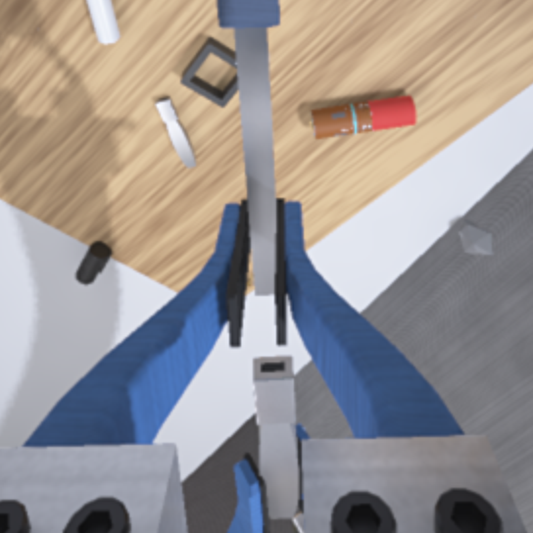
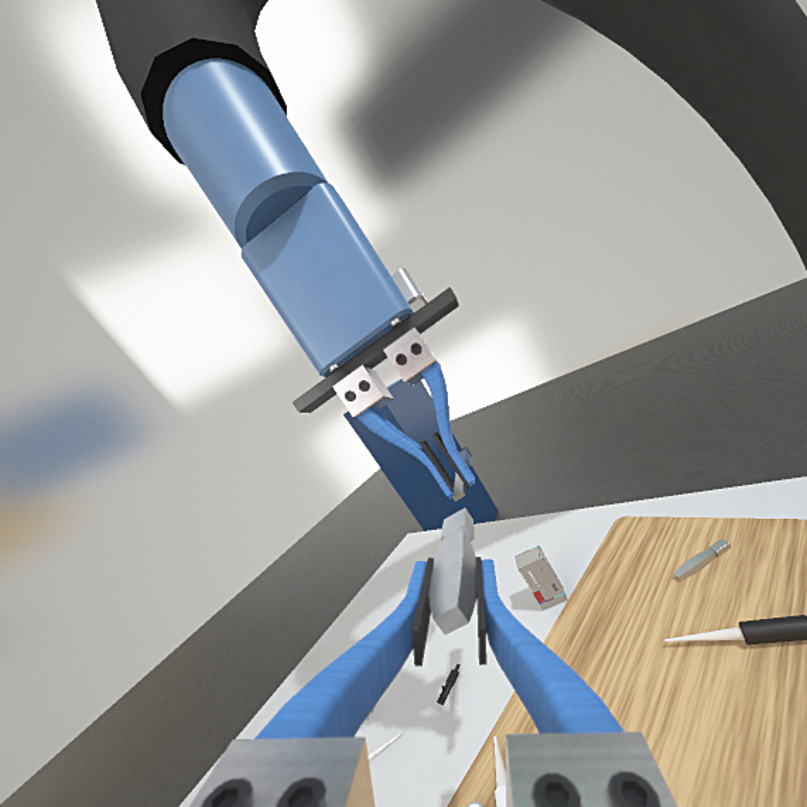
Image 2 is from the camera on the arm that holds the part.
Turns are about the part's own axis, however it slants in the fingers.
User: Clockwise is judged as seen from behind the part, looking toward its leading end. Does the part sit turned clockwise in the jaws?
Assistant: No
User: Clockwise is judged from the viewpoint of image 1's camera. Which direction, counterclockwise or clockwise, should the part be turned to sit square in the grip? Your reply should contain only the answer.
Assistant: Counterclockwise
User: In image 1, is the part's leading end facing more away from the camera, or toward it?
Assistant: Toward
